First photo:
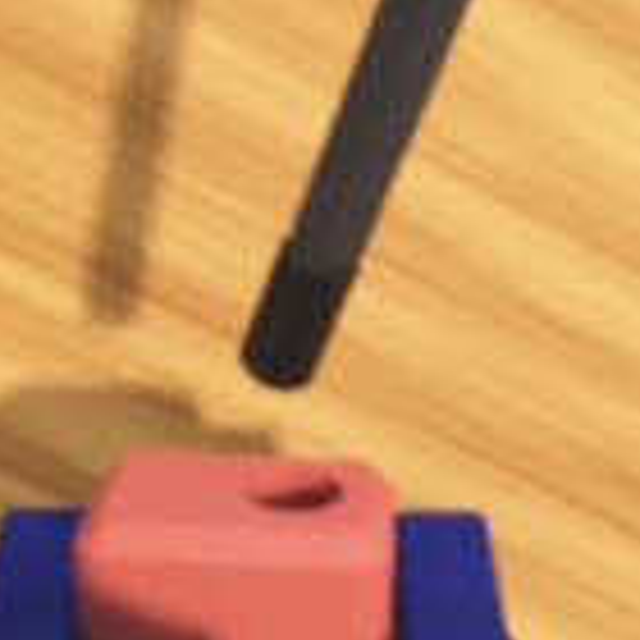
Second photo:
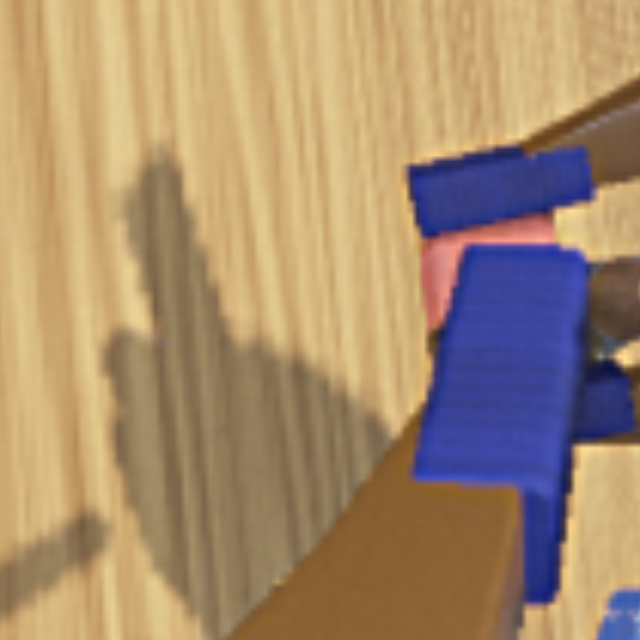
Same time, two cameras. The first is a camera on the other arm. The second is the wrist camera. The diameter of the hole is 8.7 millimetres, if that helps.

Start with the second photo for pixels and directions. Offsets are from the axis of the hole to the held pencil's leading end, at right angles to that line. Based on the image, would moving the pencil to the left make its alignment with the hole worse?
Yes
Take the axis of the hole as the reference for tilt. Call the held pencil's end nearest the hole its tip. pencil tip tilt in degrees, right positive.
-6.5
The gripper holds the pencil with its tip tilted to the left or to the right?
The tip is tilted to the left.
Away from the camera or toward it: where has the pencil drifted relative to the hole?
Away from it
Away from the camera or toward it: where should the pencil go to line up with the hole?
Toward it
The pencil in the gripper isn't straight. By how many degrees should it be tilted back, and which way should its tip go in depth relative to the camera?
21.4°, tip toward the camera
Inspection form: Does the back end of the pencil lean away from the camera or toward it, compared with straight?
The back end leans 21.4° toward the camera.
